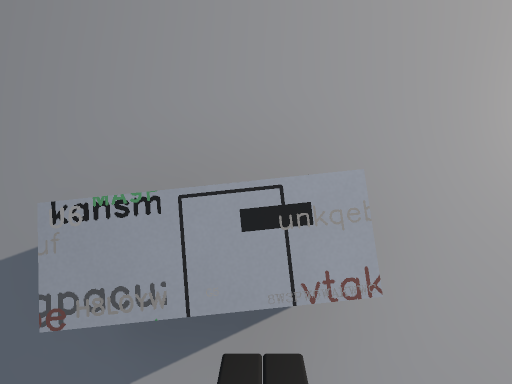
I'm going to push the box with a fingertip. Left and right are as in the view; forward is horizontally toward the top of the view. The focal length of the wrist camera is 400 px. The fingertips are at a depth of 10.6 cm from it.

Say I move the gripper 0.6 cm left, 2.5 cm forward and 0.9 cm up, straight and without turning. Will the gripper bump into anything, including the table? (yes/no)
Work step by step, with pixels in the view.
Path of the gripper's tip: [262, 365] to [238, 270]
Height above the table: 1.7 cm to 2.6 cm
After 1.4 cm, a finger hits the box at [212, 303].
Answer: yes
